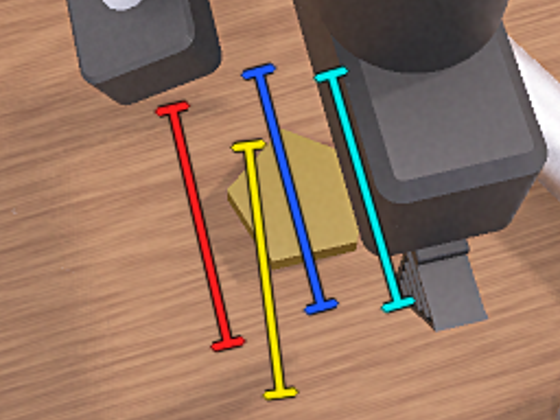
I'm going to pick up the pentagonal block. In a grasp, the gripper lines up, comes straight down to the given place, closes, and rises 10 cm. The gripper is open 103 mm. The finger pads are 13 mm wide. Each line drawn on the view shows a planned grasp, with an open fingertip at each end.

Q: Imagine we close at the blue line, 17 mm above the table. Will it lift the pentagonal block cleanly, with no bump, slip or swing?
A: No
